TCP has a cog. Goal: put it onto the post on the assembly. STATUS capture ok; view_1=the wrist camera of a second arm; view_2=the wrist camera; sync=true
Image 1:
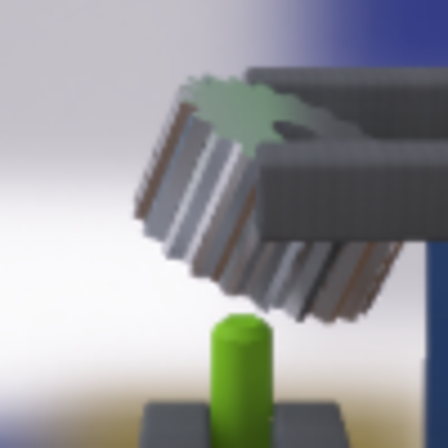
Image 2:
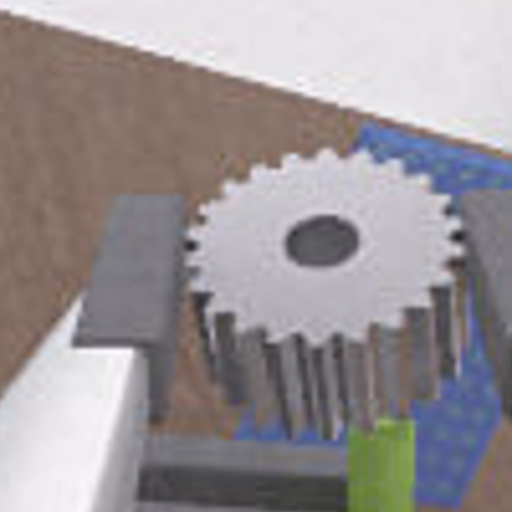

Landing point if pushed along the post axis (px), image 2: (333, 420)
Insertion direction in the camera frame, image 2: [0.02, 0.95, 0.31]
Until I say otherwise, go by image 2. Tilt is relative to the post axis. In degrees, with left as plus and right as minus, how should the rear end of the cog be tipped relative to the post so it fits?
-4.5°
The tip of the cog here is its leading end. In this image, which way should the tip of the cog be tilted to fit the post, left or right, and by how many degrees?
Left, 4.5 degrees
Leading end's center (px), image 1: (253, 251)
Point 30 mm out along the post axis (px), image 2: (383, 182)
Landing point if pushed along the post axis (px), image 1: (252, 336)
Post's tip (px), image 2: (381, 415)
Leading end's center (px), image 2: (333, 336)
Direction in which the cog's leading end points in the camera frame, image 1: [-0.38, 0.81, 0.44]
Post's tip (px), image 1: (242, 320)
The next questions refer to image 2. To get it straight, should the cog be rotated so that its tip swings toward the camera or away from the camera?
Toward the camera
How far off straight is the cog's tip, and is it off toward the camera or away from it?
22.5°, away from the camera
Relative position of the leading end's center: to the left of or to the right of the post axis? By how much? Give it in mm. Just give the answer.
Left, 5.7 mm
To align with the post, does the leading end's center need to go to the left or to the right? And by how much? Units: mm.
Right, 5.7 mm
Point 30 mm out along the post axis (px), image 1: (245, 86)
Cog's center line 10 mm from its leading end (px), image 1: (286, 180)
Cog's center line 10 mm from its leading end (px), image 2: (326, 276)
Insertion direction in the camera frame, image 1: [0.00, 0.92, 0.39]
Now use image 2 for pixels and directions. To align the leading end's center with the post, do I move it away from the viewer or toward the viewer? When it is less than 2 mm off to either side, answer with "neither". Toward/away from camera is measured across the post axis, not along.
neither
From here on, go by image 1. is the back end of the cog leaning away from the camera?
no
